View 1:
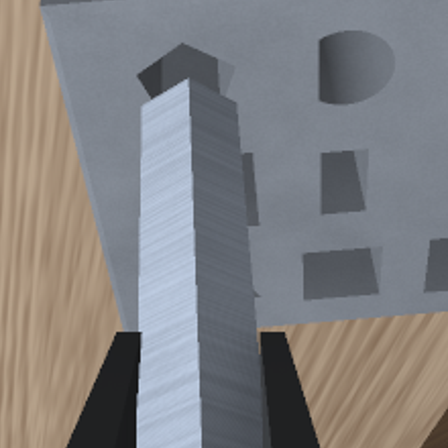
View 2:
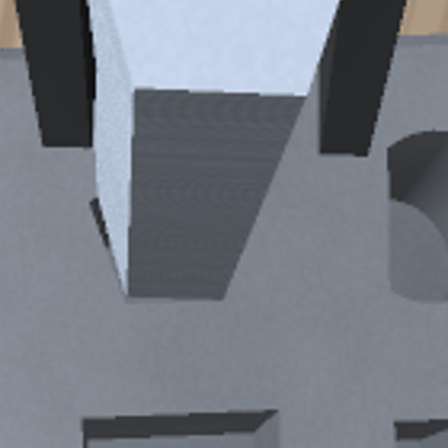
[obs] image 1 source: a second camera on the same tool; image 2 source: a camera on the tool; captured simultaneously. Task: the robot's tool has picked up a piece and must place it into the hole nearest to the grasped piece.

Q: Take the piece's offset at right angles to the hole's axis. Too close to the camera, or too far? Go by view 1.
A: Too far.
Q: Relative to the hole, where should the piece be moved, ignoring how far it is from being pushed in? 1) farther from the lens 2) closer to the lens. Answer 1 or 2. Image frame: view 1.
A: 2
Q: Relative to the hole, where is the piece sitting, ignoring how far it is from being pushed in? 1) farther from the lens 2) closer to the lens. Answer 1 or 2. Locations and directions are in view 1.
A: 1
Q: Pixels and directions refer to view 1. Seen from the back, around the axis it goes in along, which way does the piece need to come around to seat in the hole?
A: Counterclockwise
